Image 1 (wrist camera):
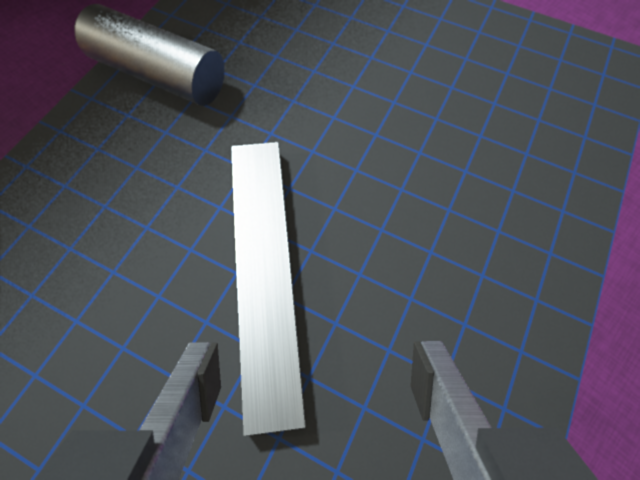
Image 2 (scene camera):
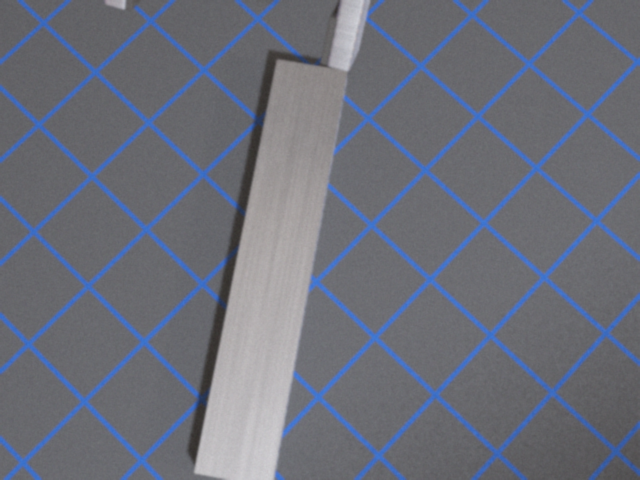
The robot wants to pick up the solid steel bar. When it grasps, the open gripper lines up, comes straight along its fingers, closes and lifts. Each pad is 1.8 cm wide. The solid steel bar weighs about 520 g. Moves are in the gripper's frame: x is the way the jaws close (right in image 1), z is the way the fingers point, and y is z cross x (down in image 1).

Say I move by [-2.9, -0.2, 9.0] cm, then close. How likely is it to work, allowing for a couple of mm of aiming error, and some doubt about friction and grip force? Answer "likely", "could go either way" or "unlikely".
could go either way
